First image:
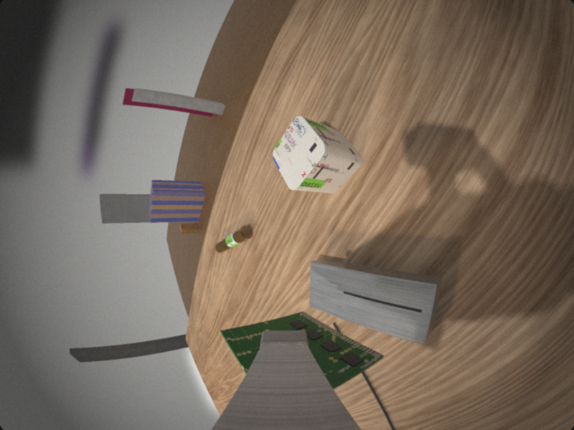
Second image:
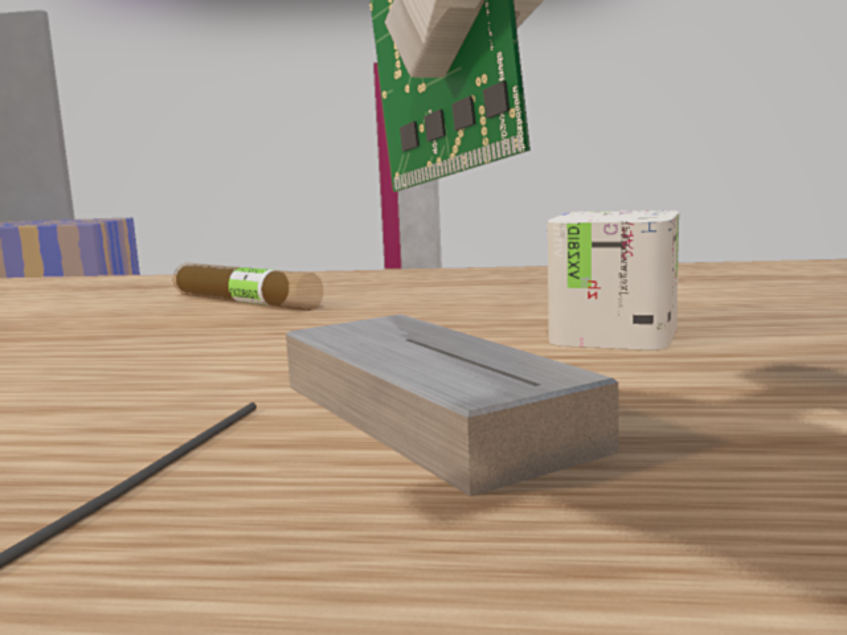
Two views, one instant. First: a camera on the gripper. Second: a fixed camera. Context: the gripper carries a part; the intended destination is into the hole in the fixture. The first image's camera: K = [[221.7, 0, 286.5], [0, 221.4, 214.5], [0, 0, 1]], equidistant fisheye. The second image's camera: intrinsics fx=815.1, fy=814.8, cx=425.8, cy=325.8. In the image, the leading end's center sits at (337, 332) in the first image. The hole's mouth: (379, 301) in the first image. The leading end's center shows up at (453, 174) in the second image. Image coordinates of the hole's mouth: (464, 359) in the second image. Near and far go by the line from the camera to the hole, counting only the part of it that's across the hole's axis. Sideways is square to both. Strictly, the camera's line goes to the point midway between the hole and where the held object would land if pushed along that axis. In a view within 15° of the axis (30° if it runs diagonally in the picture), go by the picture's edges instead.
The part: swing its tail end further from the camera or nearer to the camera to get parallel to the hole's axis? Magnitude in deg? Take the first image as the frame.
Nearer, 6°
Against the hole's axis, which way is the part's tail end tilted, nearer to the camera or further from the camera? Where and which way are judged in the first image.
Further
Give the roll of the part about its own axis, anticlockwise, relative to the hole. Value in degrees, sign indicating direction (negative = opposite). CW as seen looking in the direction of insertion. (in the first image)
0
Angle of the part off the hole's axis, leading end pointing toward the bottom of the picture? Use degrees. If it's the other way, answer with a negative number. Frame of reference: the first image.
7
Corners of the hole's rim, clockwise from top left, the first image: (344, 291), (421, 309), (420, 312), (344, 293)
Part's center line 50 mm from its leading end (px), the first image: (251, 361)
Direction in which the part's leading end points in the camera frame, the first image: [0.86, -0.01, 0.52]
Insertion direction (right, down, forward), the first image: [0.76, -0.01, 0.64]
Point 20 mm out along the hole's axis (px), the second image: (462, 287)
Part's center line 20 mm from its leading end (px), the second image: (443, 96)
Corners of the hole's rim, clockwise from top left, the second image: (405, 340), (411, 339), (540, 384), (533, 385)
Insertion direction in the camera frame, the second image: [0.04, 0.98, 0.21]
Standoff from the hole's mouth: 50.1 mm
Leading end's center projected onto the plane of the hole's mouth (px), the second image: (459, 360)
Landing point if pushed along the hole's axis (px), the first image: (379, 303)
